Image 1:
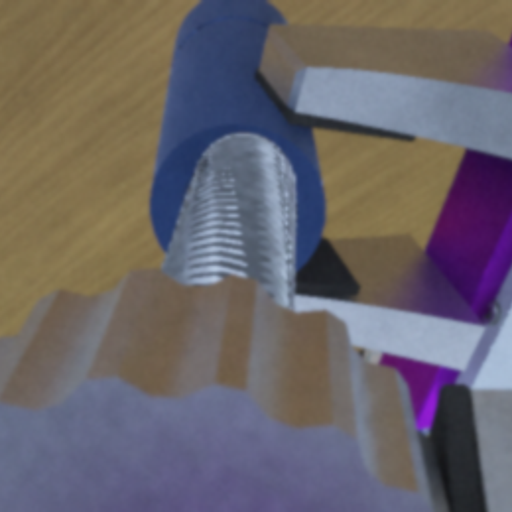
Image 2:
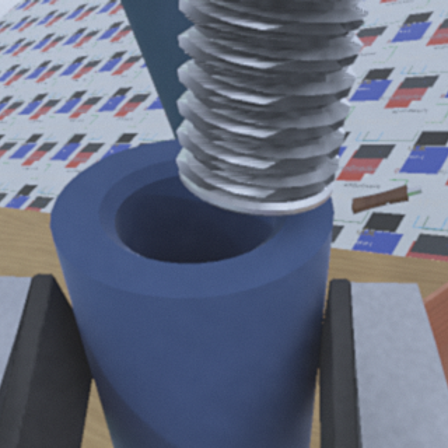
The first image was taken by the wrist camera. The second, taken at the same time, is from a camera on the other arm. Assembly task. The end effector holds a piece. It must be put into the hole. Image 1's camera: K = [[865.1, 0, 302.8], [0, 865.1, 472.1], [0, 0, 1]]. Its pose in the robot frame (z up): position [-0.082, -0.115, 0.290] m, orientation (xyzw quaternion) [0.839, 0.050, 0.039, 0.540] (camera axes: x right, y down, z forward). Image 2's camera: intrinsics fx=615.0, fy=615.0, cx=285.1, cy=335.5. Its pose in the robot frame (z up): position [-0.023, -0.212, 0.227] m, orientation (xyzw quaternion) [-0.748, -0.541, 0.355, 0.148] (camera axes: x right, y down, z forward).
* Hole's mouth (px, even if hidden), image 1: (238,213)
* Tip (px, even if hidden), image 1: (245,183)
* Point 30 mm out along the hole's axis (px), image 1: (240,310)
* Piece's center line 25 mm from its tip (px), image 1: (235,241)
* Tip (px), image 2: (256,179)
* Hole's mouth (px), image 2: (195,205)
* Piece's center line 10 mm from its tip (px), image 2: (267,76)
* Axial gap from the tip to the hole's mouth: 2.9 mm
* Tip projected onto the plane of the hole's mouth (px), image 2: (256,204)
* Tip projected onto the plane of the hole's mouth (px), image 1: (244,176)
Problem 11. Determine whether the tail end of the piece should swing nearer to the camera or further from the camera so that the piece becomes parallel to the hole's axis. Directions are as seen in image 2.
Nearer
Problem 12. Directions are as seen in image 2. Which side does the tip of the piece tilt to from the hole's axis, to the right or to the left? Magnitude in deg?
5.8° left
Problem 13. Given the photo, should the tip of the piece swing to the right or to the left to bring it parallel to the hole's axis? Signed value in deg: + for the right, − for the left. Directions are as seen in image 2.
5.8
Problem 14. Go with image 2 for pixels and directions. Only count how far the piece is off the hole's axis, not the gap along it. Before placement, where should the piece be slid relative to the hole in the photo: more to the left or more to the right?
It should be slid more to the left.
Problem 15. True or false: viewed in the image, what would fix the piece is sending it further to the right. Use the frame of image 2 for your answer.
False
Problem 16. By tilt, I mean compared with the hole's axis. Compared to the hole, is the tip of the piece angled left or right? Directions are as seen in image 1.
Right.
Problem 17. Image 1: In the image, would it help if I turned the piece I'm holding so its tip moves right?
No
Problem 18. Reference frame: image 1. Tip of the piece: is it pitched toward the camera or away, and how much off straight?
Away, 6.4°
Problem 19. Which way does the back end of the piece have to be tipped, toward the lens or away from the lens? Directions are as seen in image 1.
Away from the lens
